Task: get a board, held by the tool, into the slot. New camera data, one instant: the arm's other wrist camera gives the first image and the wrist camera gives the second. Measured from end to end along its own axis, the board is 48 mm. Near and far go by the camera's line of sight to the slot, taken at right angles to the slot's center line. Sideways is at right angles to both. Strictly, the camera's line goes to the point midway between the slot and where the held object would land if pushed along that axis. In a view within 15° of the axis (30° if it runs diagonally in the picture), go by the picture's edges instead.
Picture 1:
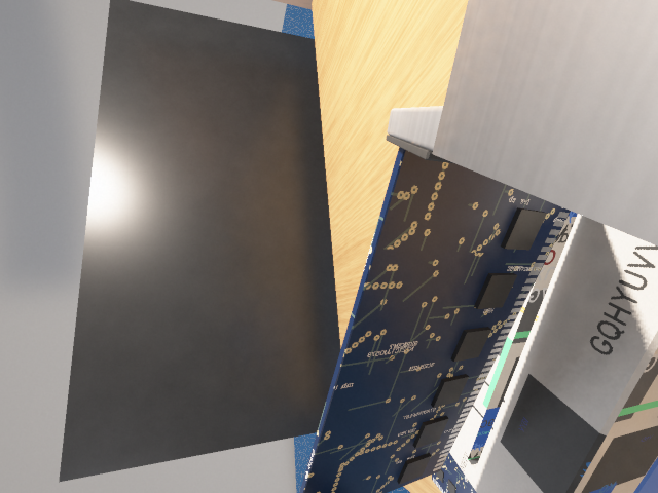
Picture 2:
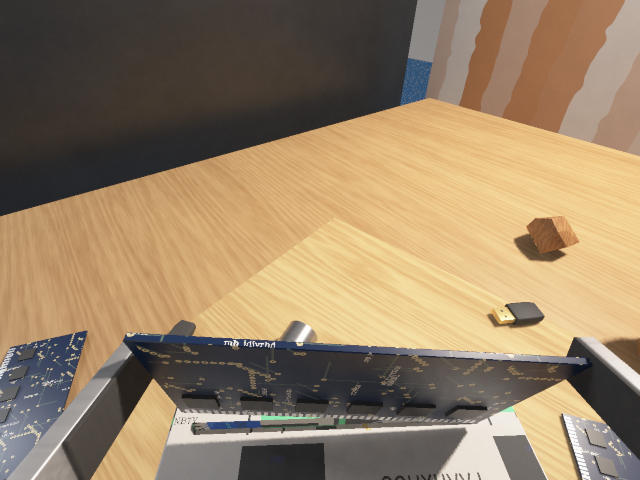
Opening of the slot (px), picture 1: (517, 347)
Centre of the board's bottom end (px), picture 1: (495, 353)
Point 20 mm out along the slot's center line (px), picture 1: (454, 355)
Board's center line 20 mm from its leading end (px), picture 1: (440, 363)
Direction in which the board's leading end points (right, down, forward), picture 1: [0.88, 0.04, 0.47]
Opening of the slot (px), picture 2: (335, 423)
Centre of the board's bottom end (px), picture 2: (334, 415)
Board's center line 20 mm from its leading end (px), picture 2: (345, 395)
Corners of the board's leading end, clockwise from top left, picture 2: (191, 406), (468, 417), (469, 423), (189, 413)
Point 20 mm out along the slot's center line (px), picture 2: (338, 394)
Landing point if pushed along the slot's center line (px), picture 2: (333, 424)
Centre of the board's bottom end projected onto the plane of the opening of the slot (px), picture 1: (517, 350)

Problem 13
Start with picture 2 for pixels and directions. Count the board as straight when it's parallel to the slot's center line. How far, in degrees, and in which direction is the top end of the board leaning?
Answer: 7° to the right

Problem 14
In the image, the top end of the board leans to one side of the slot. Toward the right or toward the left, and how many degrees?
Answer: Toward the right, 7°

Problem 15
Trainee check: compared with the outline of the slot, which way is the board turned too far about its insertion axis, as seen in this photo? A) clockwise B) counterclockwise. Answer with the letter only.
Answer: A

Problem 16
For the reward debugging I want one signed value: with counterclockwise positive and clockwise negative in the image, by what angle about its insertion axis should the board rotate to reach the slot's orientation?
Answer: 2°

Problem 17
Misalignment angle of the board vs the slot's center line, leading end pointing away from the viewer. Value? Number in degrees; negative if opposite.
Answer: +7

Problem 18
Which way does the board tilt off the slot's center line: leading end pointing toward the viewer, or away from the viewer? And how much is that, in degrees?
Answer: 7° away

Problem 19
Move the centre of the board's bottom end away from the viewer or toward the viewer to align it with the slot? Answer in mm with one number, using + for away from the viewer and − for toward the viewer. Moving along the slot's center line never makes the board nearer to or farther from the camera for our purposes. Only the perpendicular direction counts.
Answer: +0.5

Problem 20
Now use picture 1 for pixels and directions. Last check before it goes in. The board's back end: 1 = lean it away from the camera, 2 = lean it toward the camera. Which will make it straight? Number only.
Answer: 1

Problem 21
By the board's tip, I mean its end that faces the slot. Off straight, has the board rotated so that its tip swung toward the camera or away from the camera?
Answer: Away from the camera
